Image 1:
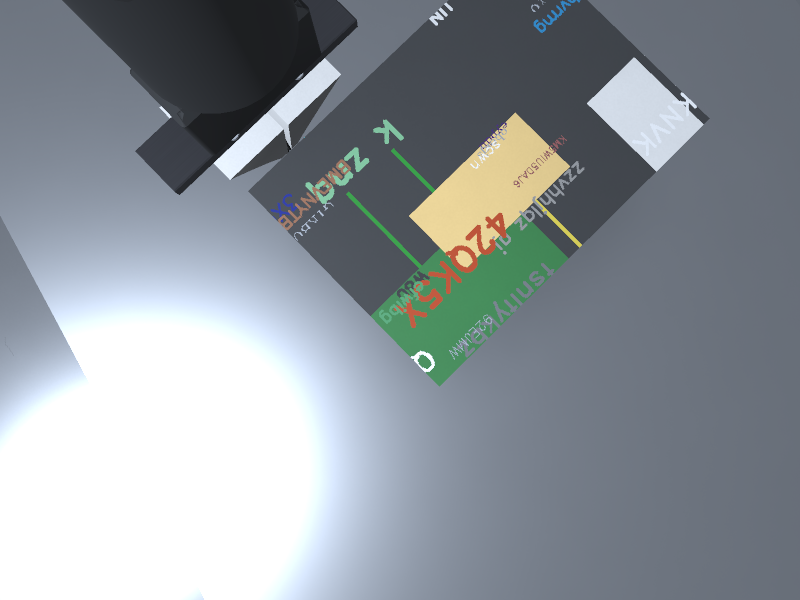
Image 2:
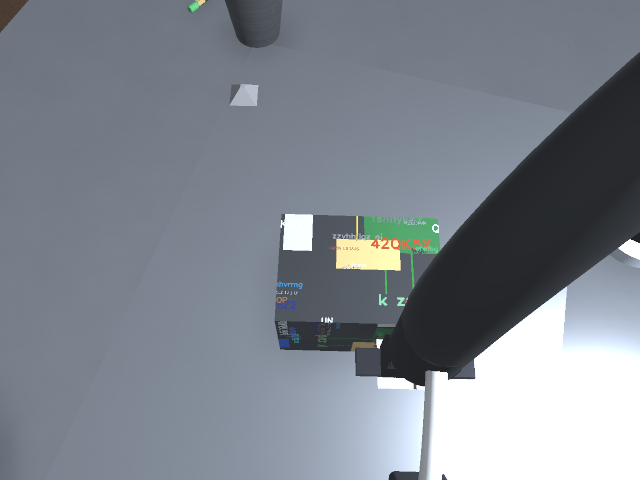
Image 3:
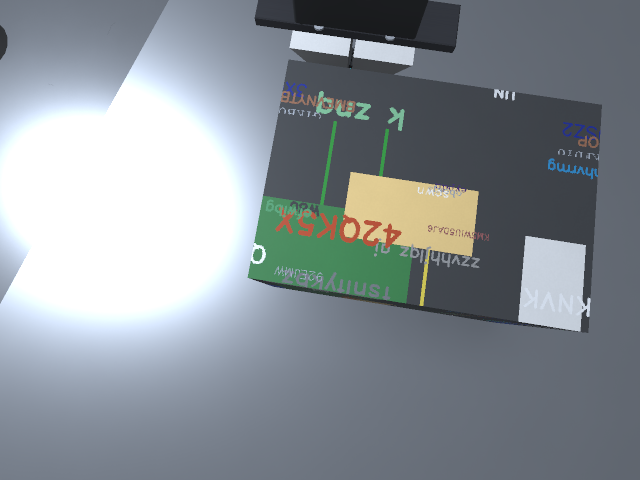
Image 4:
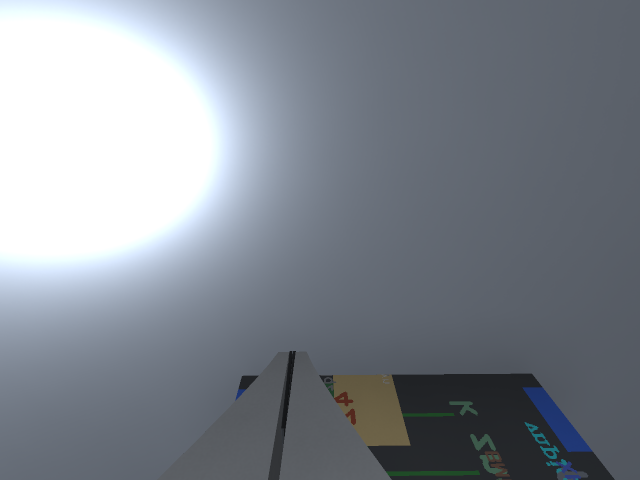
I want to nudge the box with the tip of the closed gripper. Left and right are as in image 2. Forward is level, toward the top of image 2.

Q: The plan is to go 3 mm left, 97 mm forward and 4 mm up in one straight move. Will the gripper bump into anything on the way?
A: Yes.
